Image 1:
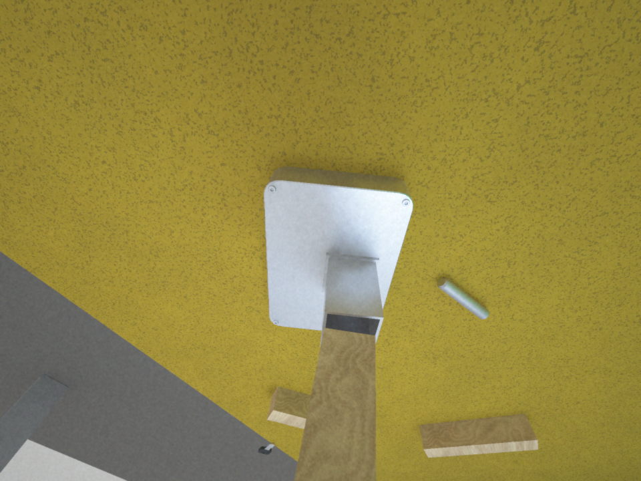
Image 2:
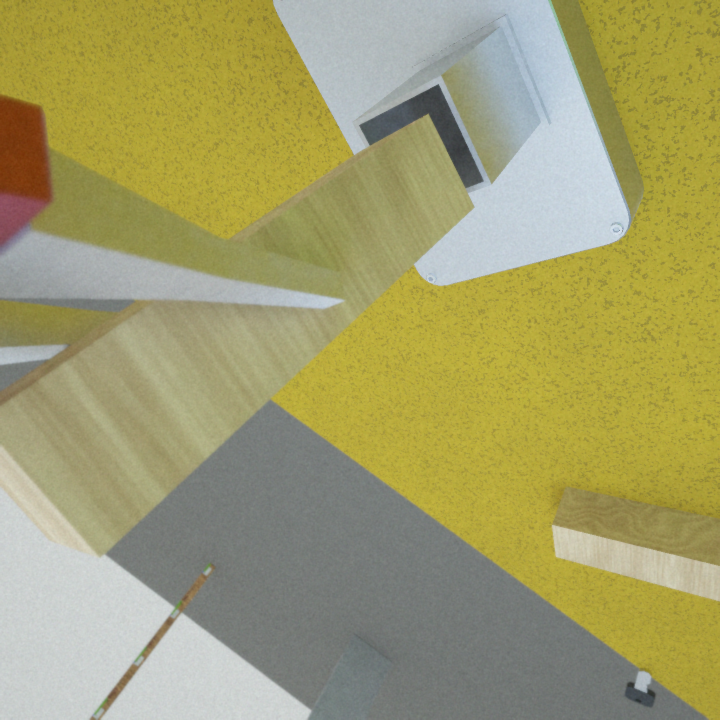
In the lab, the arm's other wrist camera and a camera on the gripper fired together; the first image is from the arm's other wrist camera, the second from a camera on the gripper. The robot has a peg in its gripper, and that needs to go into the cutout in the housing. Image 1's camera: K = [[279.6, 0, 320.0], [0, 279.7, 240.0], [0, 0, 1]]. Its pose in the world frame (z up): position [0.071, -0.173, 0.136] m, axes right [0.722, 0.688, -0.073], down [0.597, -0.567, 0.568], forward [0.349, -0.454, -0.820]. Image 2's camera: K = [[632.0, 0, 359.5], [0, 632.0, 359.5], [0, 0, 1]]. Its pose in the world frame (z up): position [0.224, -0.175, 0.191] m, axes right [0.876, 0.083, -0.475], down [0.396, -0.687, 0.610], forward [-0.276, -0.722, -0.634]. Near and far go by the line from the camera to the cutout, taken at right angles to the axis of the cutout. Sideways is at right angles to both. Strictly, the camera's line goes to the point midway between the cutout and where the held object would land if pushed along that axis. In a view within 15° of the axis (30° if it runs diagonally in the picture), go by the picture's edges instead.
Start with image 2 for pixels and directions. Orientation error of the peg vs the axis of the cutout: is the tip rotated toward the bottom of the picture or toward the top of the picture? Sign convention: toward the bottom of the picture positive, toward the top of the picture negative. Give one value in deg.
5
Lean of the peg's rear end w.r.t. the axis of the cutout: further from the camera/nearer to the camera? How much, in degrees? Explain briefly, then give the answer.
Tip at (415, 178)
50 mm back along its center line: (301, 267)
If it were straight, that would be at (321, 273)
The difference has a component of 10.9 px further from the camera
At about 2.99 px/mm, that's 10.9 / 2.99 = 3.6 mm
Its rear end leans asin(3.6 / 50) = 4° that way, so its tip points nearer to the camera
So: 4° further
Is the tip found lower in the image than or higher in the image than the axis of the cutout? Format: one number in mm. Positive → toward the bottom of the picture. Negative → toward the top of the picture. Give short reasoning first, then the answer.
Tip at (415, 178), cutout at (420, 152)
Gap along the axis ≈ 6.6 mm
Pushed straight in, it lands at (424, 168)
Its miss has a component of 14.7 px toward the bottom of the picture
Scale that way ≈ 3.62 px/mm
Offset = 14.7 / 3.62 = 4.1 mm
So: 4.1
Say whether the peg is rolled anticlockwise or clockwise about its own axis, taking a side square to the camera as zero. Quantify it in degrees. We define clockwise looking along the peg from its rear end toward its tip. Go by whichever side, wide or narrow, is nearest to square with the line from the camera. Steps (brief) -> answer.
Across its tip, its midline runs from (391, 133) to (437, 221)
Square to the camera, that would run from (385, 138) to (443, 218)
So it's rolled about 11° clockwise
So: 11° clockwise
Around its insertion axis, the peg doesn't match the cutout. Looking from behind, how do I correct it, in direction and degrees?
Clockwise by 3°
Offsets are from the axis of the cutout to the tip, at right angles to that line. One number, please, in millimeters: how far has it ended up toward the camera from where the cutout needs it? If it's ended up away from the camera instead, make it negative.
-2.3 mm
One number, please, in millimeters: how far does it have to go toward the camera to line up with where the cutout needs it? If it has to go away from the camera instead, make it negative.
+2.3 mm
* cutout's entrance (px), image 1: (350, 333)
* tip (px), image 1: (347, 348)
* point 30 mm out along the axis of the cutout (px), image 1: (350, 387)
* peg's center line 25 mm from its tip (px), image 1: (343, 393)
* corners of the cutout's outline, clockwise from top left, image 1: (327, 313), (380, 319), (370, 350), (323, 345)
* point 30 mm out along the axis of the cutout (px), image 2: (369, 201)
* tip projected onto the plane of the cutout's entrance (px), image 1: (347, 338)
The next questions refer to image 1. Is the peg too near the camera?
No
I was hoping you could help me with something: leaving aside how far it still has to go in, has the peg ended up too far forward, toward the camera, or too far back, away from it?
back
